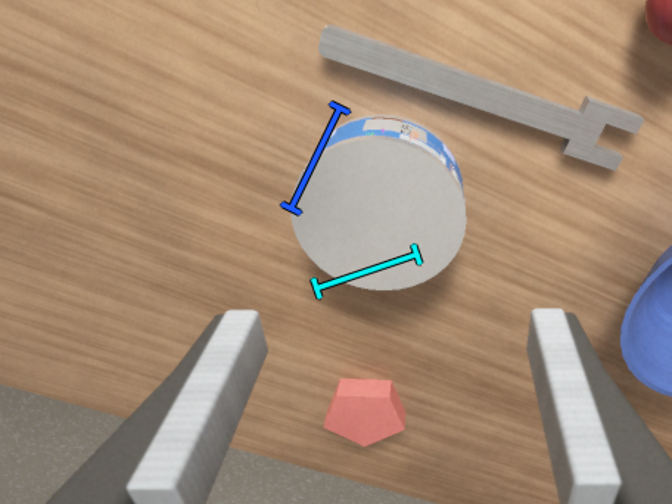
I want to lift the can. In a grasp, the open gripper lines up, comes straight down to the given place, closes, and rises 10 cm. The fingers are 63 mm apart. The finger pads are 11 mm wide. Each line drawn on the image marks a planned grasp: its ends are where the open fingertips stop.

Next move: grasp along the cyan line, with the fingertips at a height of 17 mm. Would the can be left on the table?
Yes
